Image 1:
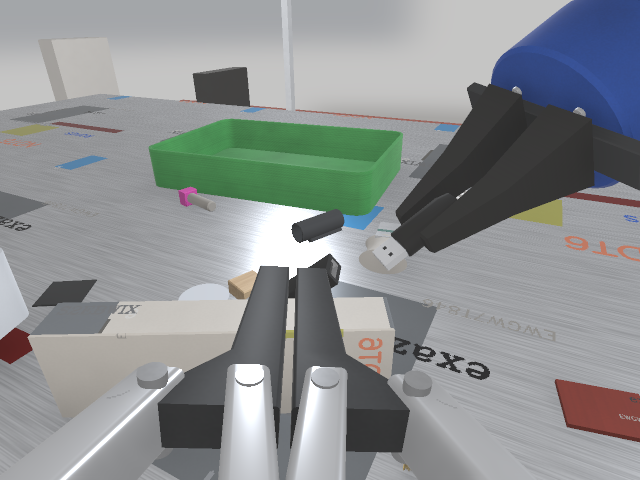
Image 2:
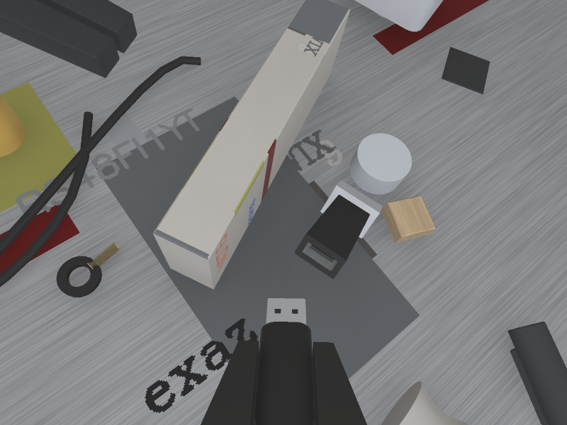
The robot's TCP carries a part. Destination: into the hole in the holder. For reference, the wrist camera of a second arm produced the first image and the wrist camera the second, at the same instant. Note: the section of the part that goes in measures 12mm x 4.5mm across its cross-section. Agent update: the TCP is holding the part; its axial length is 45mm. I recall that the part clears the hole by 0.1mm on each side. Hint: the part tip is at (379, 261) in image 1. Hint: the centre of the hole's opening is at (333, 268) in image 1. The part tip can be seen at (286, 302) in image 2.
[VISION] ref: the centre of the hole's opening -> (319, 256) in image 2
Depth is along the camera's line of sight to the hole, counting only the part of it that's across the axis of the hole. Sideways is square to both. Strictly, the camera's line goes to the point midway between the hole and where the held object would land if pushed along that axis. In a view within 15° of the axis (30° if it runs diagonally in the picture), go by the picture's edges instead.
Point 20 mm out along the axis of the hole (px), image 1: (367, 247)
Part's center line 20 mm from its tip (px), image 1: (413, 234)
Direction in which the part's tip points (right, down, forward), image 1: [-0.78, 0.62, 0.01]
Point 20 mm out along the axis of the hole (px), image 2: (302, 283)
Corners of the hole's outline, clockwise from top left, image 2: (308, 242), (337, 261), (331, 271), (302, 251)
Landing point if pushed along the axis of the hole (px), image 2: (306, 273)
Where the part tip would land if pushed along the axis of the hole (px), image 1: (345, 282)
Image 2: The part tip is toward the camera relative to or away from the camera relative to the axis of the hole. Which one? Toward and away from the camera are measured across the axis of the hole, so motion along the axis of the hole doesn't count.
Away
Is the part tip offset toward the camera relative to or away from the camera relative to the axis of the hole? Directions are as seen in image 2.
Away
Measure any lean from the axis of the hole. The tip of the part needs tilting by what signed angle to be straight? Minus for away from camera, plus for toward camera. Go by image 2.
-3°
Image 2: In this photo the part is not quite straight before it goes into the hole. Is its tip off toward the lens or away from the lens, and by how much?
Toward the lens, 3°
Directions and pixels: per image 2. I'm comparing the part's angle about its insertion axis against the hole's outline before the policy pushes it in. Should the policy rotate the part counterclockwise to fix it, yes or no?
No.
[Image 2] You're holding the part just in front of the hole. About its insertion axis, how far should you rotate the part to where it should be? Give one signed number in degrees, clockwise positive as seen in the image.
+25°
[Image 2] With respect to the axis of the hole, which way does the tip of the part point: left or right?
Left
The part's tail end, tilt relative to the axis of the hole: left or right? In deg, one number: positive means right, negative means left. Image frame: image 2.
23
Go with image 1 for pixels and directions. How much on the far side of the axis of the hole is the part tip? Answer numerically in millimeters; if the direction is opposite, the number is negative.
3.0
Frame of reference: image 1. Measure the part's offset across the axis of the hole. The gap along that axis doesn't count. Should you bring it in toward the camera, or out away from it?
In toward the camera
